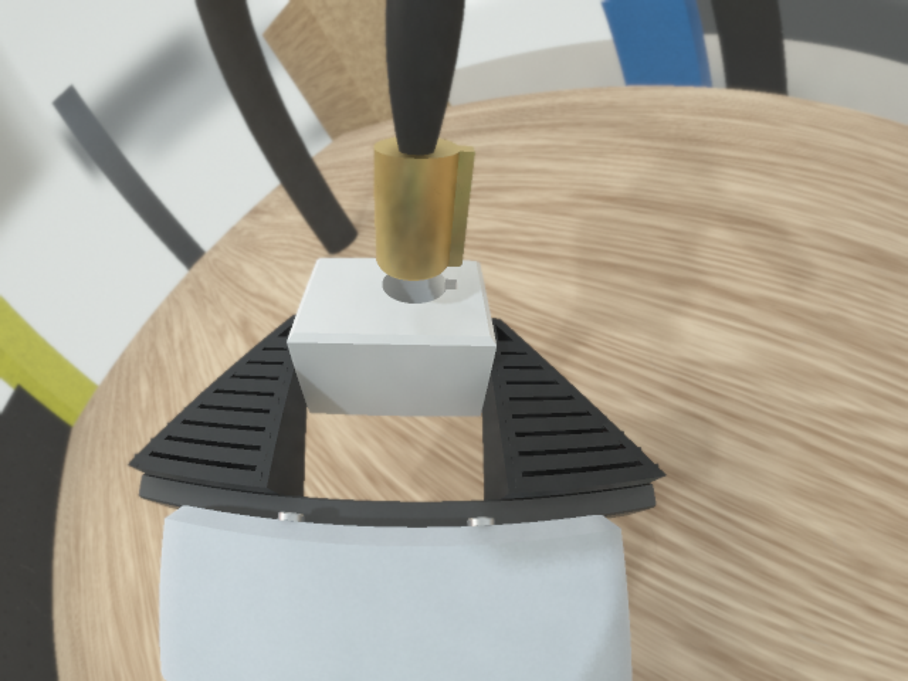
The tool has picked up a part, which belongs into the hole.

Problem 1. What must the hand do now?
Shift the part 6.8 mm farther from the camera. Then guide it straight in.
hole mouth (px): (414, 283)
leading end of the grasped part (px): (413, 260)
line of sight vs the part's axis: 57.4 degrees
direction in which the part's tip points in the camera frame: [-0.08, 0.72, 0.69]
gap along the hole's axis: 11.0 mm
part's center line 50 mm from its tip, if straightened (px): (425, 13)
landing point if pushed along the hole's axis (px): (412, 300)
